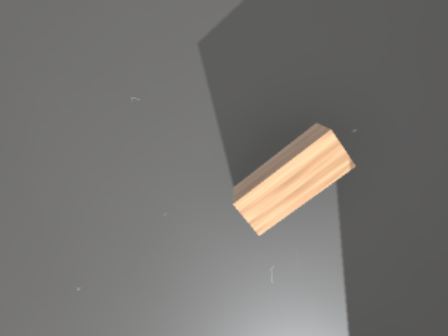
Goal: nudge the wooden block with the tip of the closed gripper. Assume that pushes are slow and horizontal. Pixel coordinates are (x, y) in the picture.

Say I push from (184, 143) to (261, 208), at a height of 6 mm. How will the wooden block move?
It slides, and turns counterclockwise by about 55° (seen from above).
